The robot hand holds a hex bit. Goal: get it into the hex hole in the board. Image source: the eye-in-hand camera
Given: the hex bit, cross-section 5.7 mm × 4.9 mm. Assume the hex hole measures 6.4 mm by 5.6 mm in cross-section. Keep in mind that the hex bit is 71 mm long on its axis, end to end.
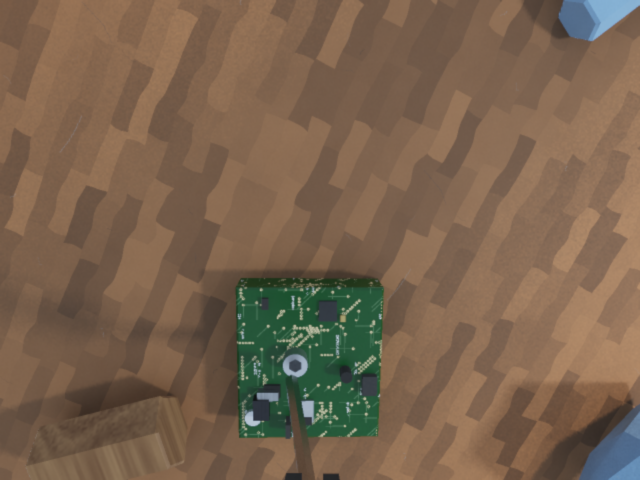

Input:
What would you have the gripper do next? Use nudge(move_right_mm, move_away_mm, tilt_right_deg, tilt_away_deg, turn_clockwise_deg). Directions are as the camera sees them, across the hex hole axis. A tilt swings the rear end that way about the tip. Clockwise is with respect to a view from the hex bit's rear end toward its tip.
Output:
nudge(1.5, -2.4, -7, -7, 0)
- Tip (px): x=291, y=379
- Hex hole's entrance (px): x=295, y=365
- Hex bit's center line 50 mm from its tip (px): x=305, y=472
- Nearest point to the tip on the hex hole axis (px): x=295, y=374
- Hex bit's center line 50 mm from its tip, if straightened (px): x=287, y=457
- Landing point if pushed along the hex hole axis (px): x=291, y=370
